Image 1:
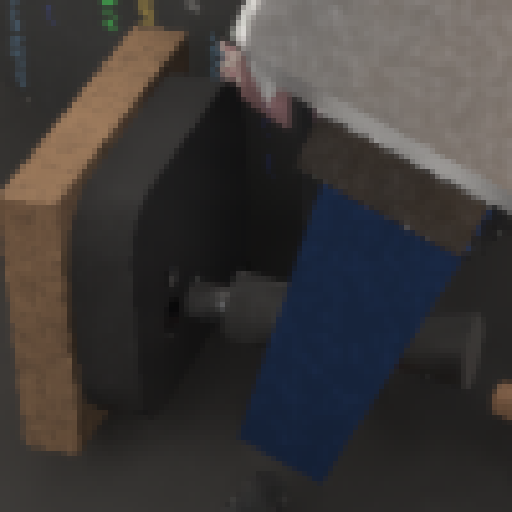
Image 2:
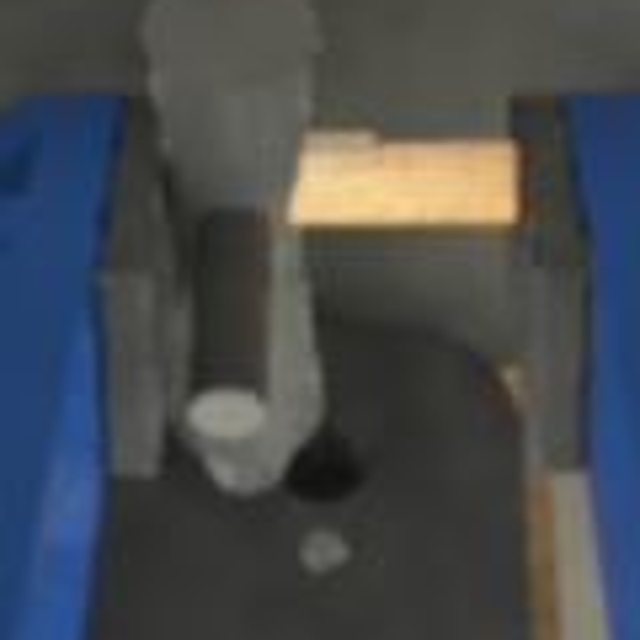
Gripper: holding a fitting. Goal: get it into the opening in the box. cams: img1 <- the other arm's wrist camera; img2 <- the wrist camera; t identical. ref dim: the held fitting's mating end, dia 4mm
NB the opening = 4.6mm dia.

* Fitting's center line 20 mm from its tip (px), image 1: [369, 332]
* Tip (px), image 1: [192, 298]
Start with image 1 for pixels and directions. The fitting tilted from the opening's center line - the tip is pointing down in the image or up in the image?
Up
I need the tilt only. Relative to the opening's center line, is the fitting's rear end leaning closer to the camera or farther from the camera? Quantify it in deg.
0.5° closer
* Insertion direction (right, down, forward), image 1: [-0.95, -0.14, 0.29]
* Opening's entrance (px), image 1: [172, 318]
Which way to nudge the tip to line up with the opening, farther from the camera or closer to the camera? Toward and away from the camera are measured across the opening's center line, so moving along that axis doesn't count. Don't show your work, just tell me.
Closer
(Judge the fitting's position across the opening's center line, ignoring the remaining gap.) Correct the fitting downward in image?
Yes
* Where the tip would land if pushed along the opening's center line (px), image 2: [249, 473]
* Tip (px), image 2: [247, 462]
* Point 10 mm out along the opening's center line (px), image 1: [261, 330]
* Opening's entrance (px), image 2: [323, 466]
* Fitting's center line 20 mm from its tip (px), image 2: [236, 201]
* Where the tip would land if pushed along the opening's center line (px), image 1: [183, 297]
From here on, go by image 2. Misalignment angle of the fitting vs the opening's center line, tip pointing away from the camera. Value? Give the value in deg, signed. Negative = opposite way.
-2.1
